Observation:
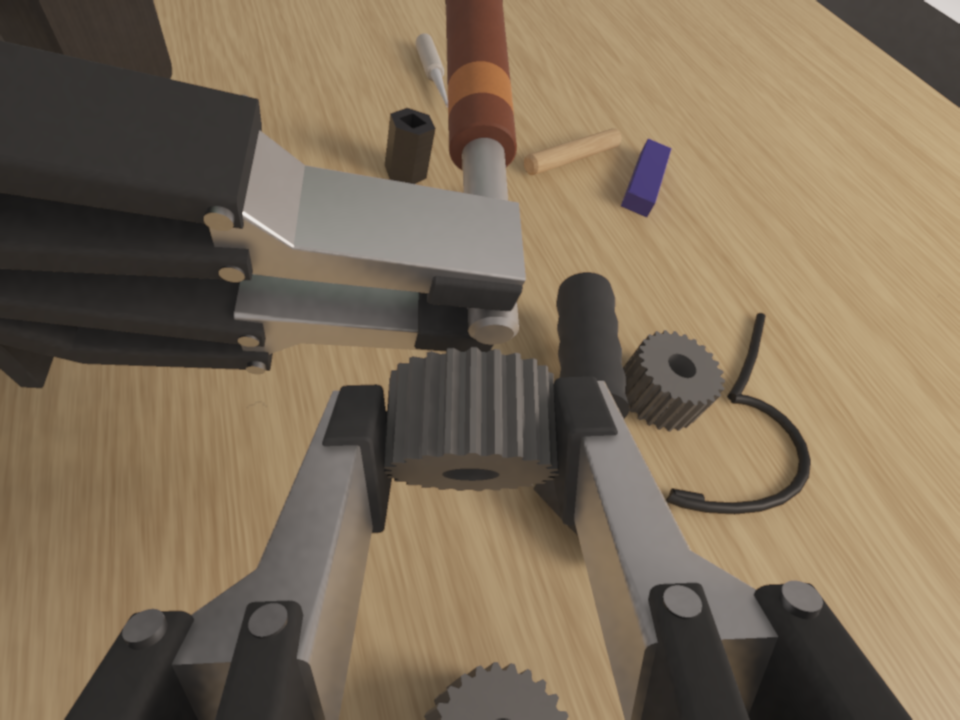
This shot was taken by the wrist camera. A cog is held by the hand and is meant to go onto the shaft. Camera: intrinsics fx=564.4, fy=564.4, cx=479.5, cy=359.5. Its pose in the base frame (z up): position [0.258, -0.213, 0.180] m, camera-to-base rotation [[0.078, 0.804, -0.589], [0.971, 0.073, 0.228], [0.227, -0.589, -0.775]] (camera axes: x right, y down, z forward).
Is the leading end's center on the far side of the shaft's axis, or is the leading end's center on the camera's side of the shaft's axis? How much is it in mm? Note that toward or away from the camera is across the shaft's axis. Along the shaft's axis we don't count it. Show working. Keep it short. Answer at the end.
Leading end at [471, 382], shaft at [494, 334]
Gap along the axis ≈ 10.7 mm
Pushed straight on, it lands at [470, 340]
Its miss has a component of 4.9 px away from the camera
Scale that way ≈ 2.12 px/mm
Offset = 4.9 / 2.12 = 2.3 mm
Final answer: Far side, 2.3 mm
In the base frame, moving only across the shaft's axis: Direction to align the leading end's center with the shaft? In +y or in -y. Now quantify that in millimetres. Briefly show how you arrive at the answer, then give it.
Move right ≈ 5.6 mm, along [0.04, 0.96, 0.26]
Move away from the camera ≈ -2.3 mm, along [-0.15, 0.26, -0.95]
y: 5.6 × 0.96 + -2.3 × 0.26 = 4.8 mm
Final answer: +y, 4.8 mm
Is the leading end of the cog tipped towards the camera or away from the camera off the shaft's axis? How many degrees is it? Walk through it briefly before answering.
If it were straight, the cog would be seen about 65° from end-on
It's seen about 69° from end-on
Its back end leans 69 - 65 = 4° away from the camera, so its leading end points towards the camera
Final answer: Towards, 4 degrees
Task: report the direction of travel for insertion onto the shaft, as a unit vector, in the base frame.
[-0.99, 0.00, 0.16]
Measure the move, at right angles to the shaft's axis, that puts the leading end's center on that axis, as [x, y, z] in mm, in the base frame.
[0.6, 4.8, 3.6]
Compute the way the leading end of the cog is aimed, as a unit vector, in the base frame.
[-0.97, 0.03, 0.23]
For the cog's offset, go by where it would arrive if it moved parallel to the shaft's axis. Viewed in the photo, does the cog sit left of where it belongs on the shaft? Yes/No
Yes
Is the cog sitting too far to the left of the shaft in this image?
Yes
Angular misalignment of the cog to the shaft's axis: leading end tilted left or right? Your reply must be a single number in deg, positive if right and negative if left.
3
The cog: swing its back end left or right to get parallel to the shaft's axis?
Right
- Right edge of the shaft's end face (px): [513, 333]
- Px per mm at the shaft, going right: 4.3
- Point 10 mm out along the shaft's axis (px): [496, 373]
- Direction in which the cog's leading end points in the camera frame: [0.00, -0.92, 0.40]
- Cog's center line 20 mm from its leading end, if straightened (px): [475, 468]
